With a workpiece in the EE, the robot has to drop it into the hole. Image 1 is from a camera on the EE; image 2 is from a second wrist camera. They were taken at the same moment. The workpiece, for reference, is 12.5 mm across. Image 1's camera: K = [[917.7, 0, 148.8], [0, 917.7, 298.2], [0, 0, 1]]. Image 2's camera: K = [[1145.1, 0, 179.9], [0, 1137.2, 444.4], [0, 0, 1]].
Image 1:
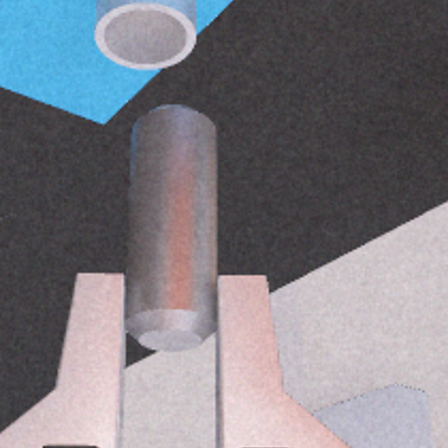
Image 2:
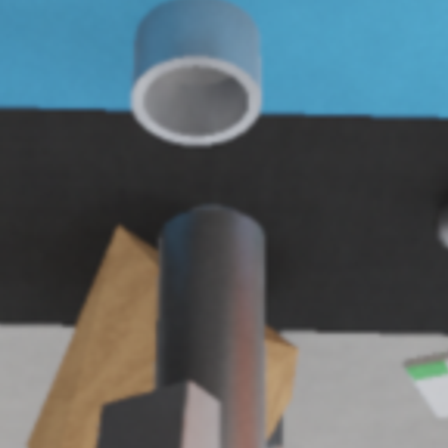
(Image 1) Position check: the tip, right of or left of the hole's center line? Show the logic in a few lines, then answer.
Tip at [174, 121], hole at [145, 37]
Gap along the axis ≈ 15.1 mm
Pushed straight in, it lands at [175, 39]
Its miss has a component of 29.7 px right
Scale that way ≈ 6.44 px/mm
Offset = 29.7 / 6.44 = 4.6 mm
So: Right
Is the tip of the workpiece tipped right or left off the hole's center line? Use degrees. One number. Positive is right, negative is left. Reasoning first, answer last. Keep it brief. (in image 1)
Tip at [174, 121]
30 mm back along its center line: [170, 306]
If it were straight, that would be at [172, 306]
The difference has a component of 1.2 px left
At about 7.36 px/mm, that's 1.2 / 7.36 = 0.2 mm
Its rear end leans asin(0.2 / 30) = 0° that way
So: 0
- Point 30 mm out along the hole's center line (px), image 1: [140, 207]
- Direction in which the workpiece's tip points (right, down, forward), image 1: [0.03, -0.92, 0.40]
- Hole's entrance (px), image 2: [196, 102]
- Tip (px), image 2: [212, 226]
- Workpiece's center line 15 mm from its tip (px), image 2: [210, 335]
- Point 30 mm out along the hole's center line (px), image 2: [192, 316]
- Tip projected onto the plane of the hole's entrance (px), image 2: [213, 125]
